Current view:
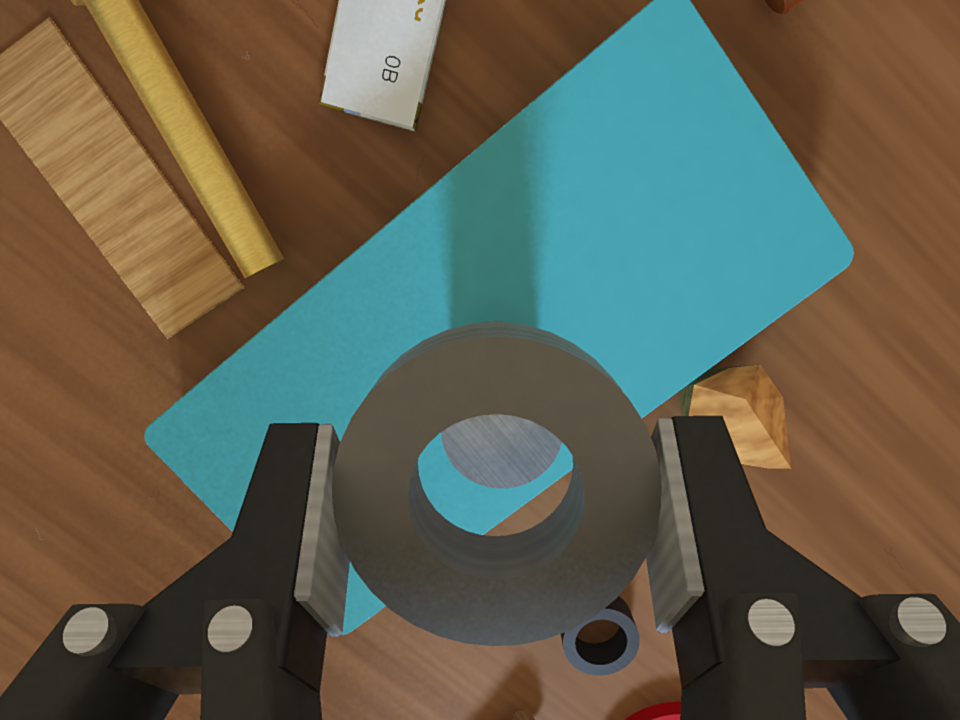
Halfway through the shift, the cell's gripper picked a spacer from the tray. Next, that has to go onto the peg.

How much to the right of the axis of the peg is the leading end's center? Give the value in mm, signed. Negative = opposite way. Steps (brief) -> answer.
Leading end at (495, 464), peg at (502, 432)
Gap along the axis ≈ 13.1 mm
Pushed straight on, it lands at (493, 433)
Its miss has a component of 9.1 px to the left
Scale that way ≈ 6.16 px/mm
Offset = 9.1 / 6.16 = 1.5 mm
=> -1.5
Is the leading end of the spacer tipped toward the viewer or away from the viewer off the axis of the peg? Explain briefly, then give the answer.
Leading end at (495, 464)
10 mm back along its center line: (495, 492)
If it were straight, that would be at (497, 494)
The difference has a component of 2.4 px toward the viewer
At about 7.16 px/mm, that's 2.4 / 7.16 = 0.3 mm
Its tail end leans asin(0.3 / 10) = 2° that way, so its leading end points away from the viewer
=> Away
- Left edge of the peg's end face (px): (441, 437)
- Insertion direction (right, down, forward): [0.00, -0.24, 0.97]
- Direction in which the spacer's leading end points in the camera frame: [0.02, -0.21, 0.98]
